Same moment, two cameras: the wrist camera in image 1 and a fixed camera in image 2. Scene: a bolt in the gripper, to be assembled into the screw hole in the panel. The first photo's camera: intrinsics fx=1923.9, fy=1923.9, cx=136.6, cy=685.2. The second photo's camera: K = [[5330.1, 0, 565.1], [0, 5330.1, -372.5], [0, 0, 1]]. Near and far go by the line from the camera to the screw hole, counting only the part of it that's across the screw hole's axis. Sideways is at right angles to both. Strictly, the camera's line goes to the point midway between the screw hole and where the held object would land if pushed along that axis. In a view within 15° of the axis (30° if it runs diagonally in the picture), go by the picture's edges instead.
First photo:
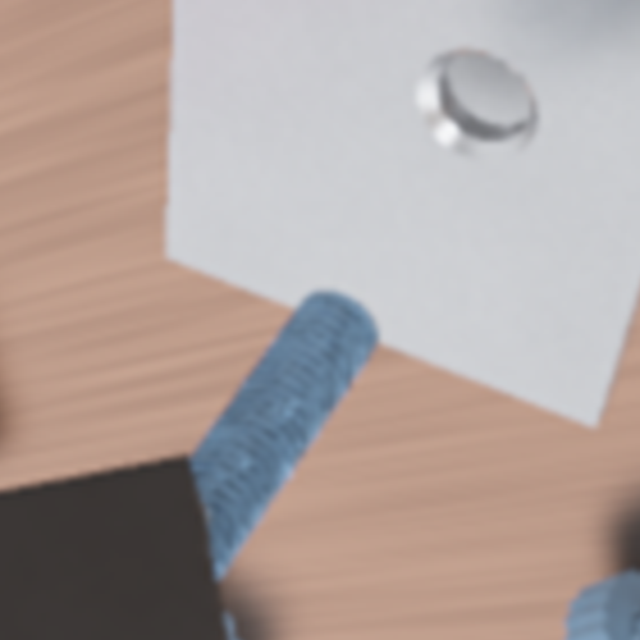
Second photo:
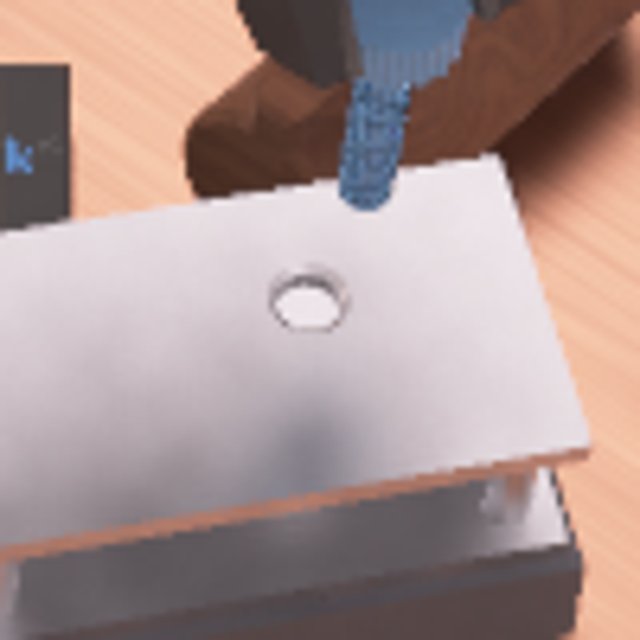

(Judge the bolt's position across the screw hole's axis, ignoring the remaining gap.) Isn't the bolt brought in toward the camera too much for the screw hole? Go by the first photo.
No
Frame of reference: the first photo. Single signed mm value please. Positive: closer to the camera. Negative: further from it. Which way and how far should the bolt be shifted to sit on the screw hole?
3.9
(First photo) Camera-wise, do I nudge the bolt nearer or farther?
nearer
